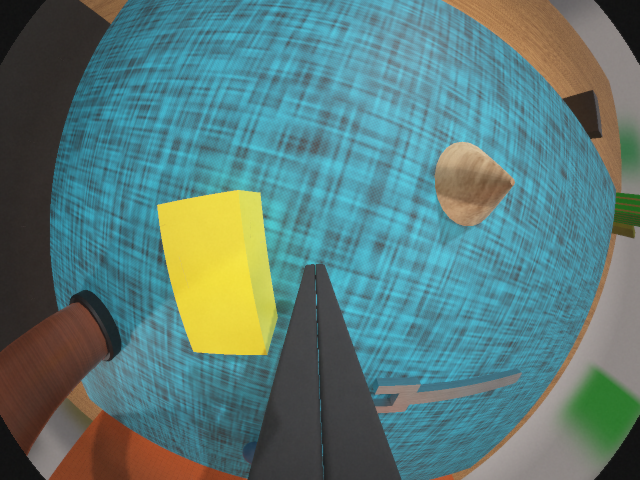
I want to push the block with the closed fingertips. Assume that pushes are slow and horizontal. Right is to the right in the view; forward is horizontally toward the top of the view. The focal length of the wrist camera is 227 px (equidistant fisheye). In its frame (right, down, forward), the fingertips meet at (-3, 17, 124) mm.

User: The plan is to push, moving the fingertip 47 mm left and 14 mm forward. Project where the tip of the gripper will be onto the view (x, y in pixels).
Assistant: (232, 246)

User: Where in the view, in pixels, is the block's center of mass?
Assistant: (223, 271)

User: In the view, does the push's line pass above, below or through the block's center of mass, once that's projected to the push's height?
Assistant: Above it

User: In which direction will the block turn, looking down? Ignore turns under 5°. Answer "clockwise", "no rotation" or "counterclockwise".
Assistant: counterclockwise

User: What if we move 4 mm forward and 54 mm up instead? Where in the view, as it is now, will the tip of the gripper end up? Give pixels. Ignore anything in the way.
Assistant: (316, 310)
